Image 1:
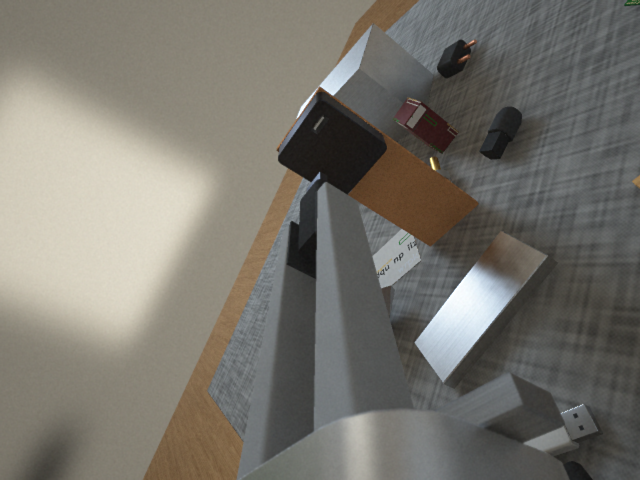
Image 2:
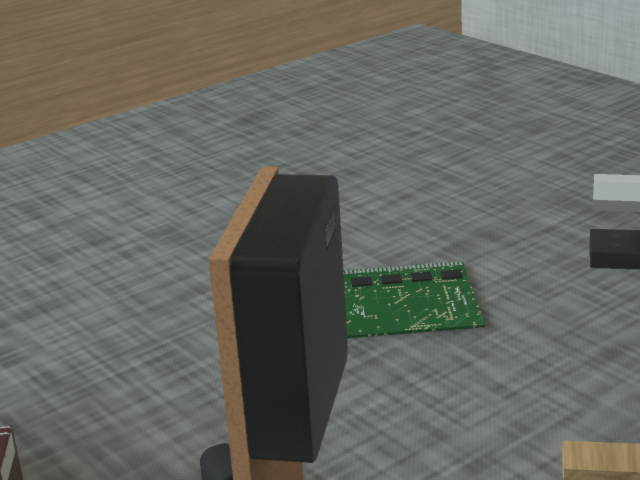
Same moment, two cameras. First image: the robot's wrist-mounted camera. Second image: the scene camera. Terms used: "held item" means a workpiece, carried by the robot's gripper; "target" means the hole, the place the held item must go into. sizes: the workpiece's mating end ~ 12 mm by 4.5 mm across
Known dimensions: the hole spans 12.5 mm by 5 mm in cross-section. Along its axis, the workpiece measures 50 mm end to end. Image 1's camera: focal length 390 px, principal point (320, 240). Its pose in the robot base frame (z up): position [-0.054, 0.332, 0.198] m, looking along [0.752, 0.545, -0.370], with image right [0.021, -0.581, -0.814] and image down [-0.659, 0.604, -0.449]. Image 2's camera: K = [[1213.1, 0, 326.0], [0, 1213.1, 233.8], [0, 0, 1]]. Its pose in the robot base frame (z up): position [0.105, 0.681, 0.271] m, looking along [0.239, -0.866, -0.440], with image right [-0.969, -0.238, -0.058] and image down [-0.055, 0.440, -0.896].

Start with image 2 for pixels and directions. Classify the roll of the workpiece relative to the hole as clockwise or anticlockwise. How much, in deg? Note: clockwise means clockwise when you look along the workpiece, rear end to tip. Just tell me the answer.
0°
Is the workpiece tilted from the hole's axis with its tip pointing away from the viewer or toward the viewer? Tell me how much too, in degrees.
0°
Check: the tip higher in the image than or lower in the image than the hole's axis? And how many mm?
3.1 mm lower
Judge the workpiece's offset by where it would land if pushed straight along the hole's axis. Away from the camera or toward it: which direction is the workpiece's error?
Toward the camera.
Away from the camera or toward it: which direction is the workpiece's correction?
Away from the camera.
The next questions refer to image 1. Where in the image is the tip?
(316, 182)
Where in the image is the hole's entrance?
(319, 124)
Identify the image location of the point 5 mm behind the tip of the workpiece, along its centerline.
(317, 187)
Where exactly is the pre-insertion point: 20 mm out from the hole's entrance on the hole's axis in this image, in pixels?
(320, 137)
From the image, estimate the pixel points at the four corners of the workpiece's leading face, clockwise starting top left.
(320, 171), (327, 175), (313, 192), (306, 188)
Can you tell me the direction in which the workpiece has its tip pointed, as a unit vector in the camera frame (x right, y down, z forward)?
[-0.01, -0.62, 0.78]
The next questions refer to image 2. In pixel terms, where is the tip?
(590, 248)
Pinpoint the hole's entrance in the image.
(330, 228)
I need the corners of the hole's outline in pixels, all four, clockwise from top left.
(334, 208), (335, 226), (326, 248), (325, 230)
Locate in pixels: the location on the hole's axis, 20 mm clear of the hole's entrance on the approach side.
(411, 230)
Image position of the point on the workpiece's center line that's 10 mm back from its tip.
(633, 249)
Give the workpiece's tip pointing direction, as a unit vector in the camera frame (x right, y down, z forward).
[-0.98, -0.03, 0.19]
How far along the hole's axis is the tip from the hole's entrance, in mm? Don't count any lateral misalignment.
62.7 mm
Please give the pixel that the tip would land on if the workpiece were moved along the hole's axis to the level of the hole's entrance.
(326, 240)
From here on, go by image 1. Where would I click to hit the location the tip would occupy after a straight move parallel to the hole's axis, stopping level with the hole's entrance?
(316, 132)
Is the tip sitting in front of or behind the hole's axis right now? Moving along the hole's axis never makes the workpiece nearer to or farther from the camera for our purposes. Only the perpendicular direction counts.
Behind
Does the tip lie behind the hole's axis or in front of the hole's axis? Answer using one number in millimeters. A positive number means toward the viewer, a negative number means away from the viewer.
-4.7
